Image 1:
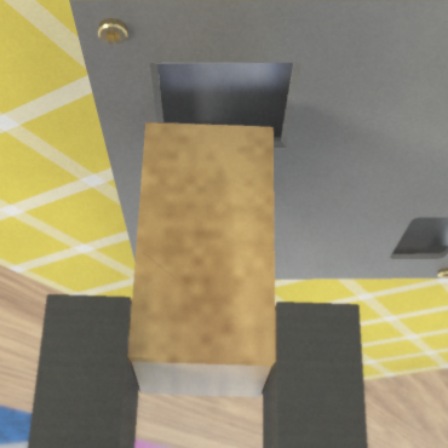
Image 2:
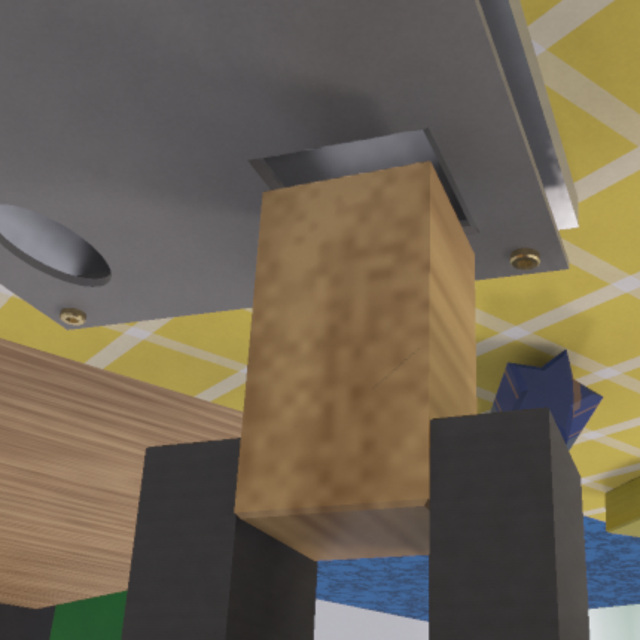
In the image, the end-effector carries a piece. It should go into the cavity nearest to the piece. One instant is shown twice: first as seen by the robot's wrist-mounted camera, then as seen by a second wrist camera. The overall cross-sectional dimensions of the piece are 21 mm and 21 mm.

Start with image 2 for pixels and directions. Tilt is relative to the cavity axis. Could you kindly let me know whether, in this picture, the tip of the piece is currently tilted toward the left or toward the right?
The tip is tilted toward the left.
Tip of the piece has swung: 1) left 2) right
1
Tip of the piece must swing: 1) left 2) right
2
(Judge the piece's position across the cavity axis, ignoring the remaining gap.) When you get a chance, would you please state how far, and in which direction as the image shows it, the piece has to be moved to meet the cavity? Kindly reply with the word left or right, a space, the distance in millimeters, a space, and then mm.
left 1 mm
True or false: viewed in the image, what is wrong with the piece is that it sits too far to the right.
True
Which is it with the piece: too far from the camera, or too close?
Too close to the camera, 5 mm.
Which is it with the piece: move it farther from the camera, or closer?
Move it farther from the camera, 5 mm.
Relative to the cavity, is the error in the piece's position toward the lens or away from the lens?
Toward the lens
